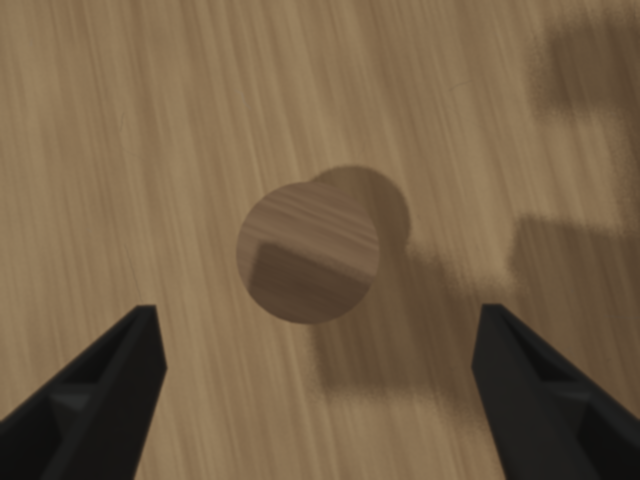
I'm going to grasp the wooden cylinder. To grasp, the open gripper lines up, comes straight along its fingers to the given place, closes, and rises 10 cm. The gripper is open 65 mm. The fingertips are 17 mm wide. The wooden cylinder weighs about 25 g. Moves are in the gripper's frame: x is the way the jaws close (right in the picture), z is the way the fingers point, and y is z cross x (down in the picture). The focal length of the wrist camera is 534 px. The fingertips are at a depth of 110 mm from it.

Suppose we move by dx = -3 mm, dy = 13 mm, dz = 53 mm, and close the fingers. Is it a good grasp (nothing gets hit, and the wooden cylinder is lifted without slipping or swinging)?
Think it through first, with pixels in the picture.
Open fingertips: [203, 258] and [416, 257]
Their height above the table: 21 mm
Way in: clear.
The fingers overlap it by 20 mm from their tips.
Width at the pads: 40 mm
Once gripped, the pads press on it head-on.
Weight: about 25 g
Center of mass: [308, 256]
The pads can hold that.
Answer: Yes
